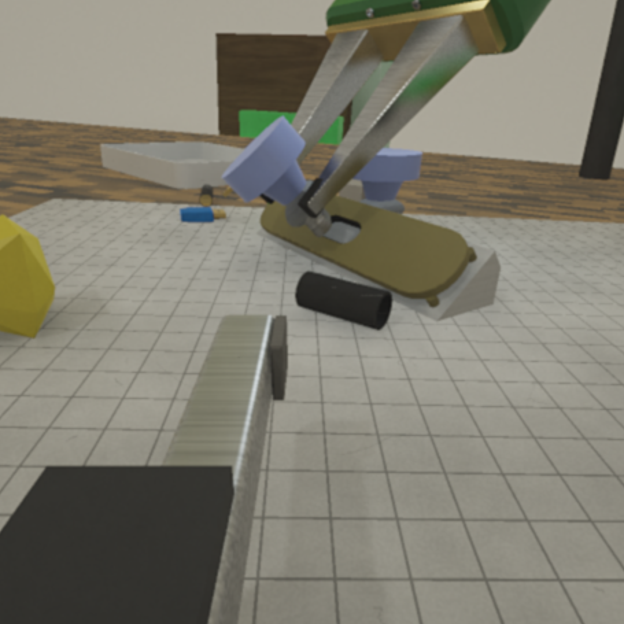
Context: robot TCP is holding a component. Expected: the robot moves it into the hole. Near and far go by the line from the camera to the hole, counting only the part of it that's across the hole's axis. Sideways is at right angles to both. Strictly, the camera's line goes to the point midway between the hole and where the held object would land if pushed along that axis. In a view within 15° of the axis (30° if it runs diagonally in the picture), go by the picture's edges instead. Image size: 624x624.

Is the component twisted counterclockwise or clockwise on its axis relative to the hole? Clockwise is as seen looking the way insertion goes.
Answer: clockwise

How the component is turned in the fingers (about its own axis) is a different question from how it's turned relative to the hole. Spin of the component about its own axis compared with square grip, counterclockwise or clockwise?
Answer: clockwise

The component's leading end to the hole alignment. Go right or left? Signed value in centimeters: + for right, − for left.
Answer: 0.6

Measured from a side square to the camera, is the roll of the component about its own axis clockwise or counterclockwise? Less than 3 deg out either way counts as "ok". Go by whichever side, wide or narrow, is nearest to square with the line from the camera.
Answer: clockwise

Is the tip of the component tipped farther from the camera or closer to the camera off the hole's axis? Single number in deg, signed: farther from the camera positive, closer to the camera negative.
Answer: -19

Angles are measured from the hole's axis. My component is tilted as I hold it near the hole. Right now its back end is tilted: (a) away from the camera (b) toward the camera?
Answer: a

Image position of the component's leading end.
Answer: (324, 226)

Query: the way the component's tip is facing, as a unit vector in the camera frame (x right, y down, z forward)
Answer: [0.66, 0.66, 0.37]

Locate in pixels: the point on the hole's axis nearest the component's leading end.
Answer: (332, 219)

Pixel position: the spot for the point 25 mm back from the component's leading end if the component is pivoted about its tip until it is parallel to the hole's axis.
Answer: (300, 192)

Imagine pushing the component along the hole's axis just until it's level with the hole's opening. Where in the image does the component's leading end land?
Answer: (330, 234)
